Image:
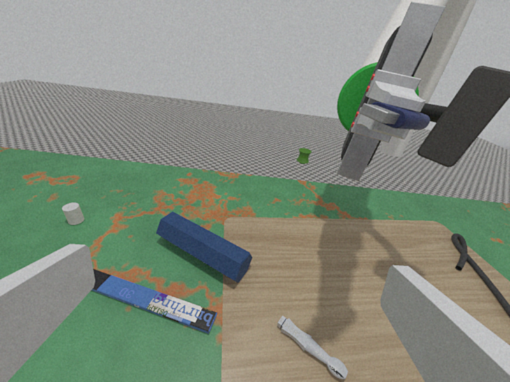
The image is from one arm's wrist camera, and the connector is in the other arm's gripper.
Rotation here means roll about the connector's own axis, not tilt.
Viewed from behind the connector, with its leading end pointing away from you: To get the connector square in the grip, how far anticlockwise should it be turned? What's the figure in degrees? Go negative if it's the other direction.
-4
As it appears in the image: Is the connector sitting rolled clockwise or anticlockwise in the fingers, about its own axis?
Clockwise
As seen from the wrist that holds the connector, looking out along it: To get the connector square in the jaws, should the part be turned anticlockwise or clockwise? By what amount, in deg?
Clockwise, 4°
